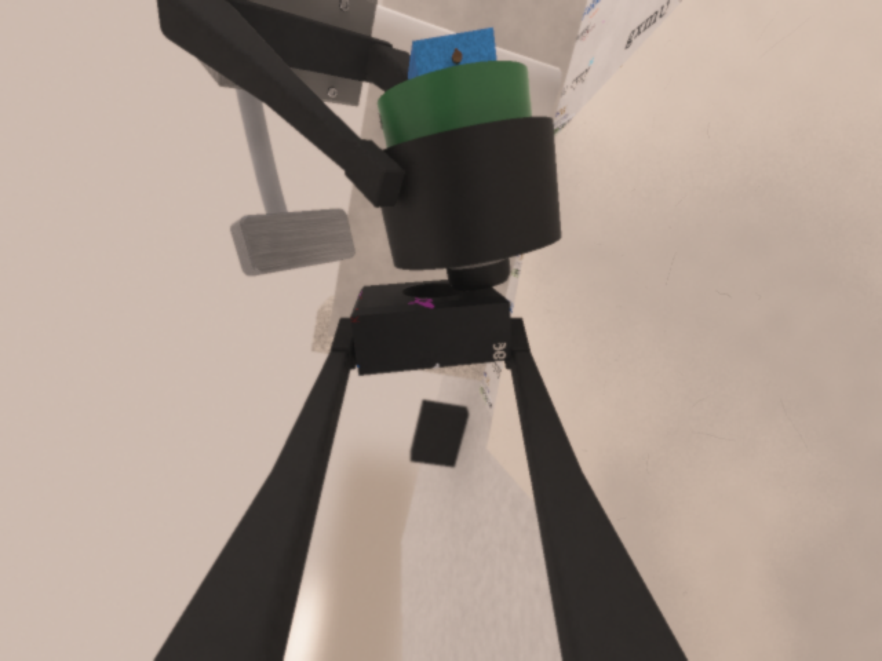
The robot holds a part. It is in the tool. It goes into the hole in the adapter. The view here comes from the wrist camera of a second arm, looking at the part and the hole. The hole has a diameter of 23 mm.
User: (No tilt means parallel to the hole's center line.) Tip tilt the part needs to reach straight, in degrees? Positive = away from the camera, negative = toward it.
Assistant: -2.0°

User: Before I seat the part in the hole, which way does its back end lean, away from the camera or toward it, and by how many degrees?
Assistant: Toward the camera, by 2.0 degrees.

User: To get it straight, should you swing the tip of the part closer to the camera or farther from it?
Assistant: closer

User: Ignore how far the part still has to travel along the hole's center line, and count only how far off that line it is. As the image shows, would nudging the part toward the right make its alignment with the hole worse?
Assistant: Yes

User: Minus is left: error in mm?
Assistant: 16.0 mm

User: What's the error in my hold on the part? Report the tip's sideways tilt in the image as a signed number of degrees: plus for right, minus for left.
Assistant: 7.2°
